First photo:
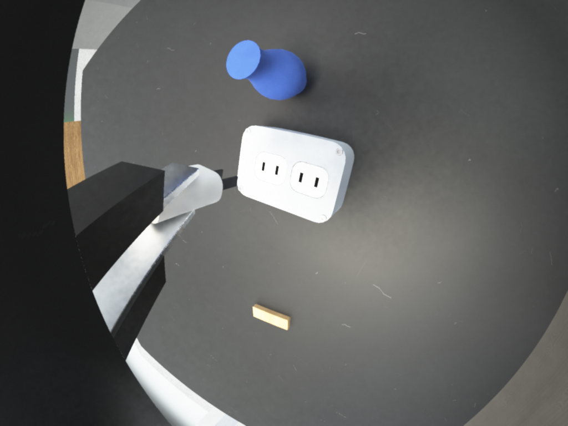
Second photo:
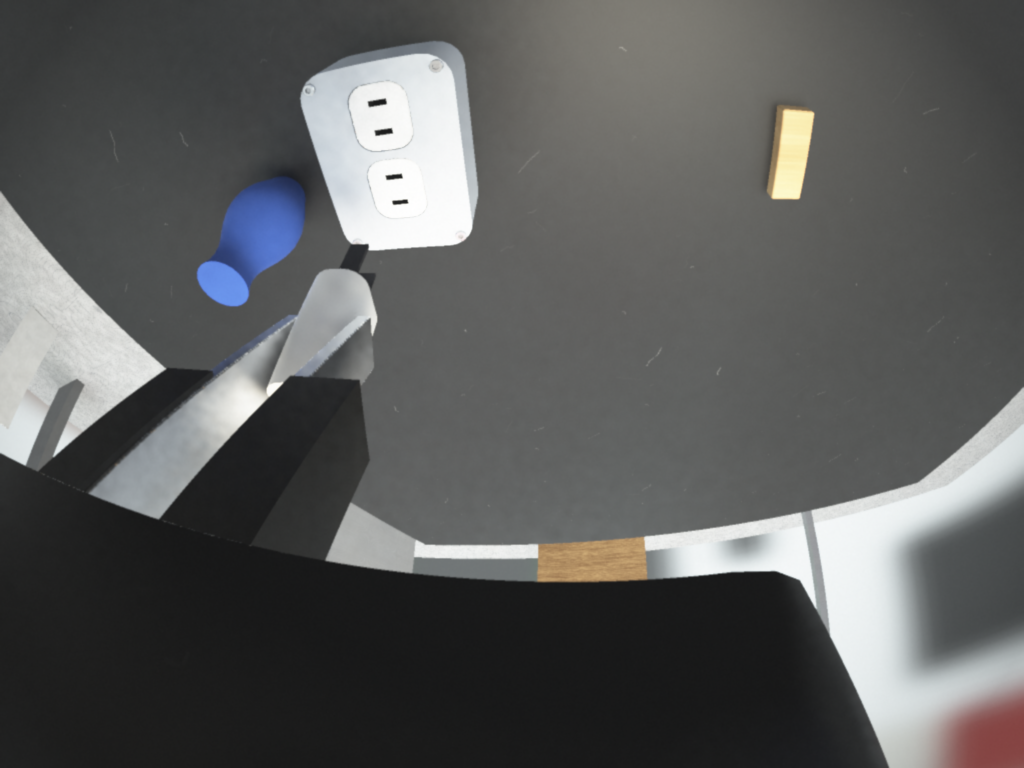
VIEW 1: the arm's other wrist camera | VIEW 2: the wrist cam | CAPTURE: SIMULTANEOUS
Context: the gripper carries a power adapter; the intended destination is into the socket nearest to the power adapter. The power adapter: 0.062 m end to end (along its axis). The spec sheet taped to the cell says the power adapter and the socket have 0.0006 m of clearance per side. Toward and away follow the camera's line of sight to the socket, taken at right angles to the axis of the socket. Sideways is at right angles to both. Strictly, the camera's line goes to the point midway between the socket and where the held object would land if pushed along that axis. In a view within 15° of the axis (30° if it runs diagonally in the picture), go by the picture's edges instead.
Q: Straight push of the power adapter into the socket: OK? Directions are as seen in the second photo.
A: Not yet. Twist the power adapter 6° counterclockwise, as seen from its rear end. Then guide it straight in.
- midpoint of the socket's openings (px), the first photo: [270, 168]
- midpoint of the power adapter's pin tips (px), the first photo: [229, 177]
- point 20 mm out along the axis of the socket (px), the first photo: [255, 171]
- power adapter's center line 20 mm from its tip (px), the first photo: [205, 182]
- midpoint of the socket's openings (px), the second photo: [397, 189]
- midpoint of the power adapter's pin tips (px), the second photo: [364, 259]
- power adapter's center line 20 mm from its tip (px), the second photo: [346, 301]
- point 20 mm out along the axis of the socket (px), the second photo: [384, 214]
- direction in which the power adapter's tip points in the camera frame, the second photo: [0.03, -0.82, 0.57]
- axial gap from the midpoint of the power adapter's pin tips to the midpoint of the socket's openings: 48.2 mm
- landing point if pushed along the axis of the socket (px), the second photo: [397, 189]
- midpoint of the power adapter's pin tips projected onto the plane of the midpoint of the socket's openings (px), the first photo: [270, 168]
